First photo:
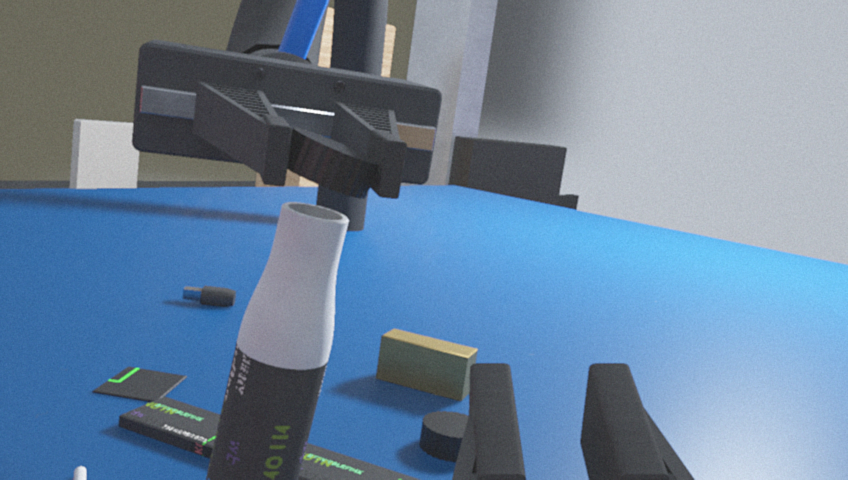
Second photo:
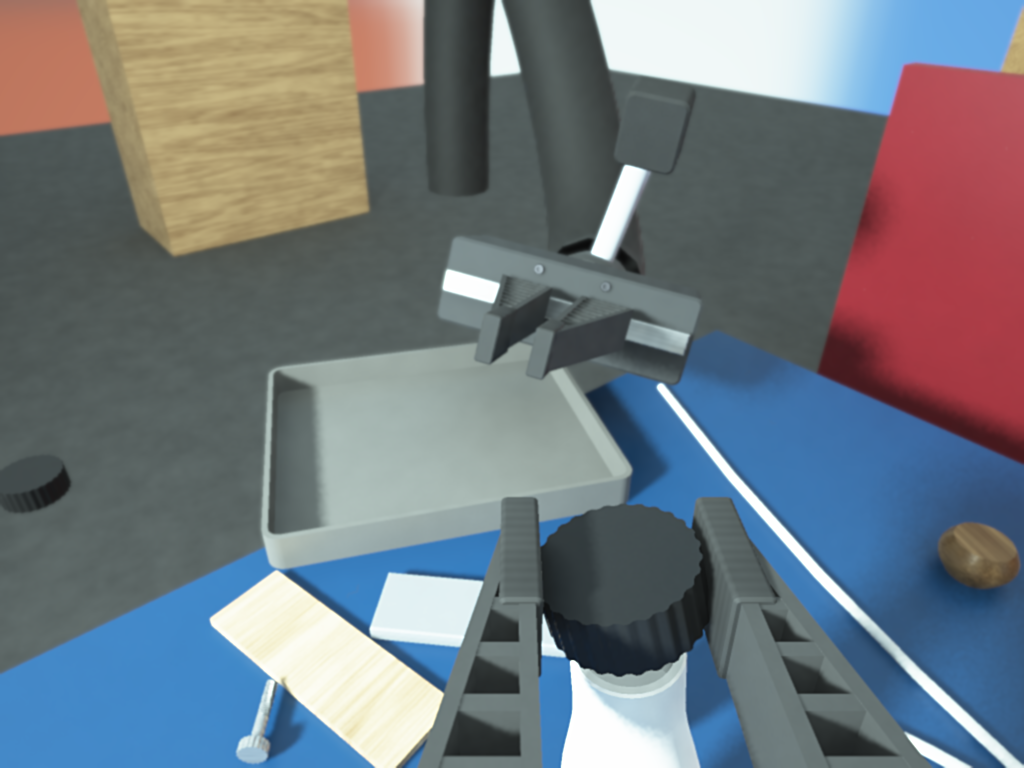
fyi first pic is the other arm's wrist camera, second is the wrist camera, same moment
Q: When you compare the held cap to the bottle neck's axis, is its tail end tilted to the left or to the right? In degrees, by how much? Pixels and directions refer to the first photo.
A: Right, 9°
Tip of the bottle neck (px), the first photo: [315, 211]
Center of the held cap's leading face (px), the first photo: [322, 179]
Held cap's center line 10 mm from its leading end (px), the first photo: [335, 150]
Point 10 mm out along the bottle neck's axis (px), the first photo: [322, 181]
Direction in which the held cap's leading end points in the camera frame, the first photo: [-0.40, 0.90, 0.14]
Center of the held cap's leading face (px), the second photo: [626, 607]
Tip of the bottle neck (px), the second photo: [627, 646]
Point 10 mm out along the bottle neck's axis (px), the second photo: [626, 607]
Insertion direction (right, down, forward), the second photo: [0.09, 0.88, 0.47]
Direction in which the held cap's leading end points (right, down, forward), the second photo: [0.25, 0.86, 0.45]
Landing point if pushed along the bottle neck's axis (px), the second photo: [627, 647]
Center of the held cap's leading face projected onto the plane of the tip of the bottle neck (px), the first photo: [315, 211]
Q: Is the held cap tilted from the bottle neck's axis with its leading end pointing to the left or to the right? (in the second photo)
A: Right
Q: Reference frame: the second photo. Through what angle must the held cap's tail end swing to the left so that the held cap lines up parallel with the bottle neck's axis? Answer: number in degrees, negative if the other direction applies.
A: -9
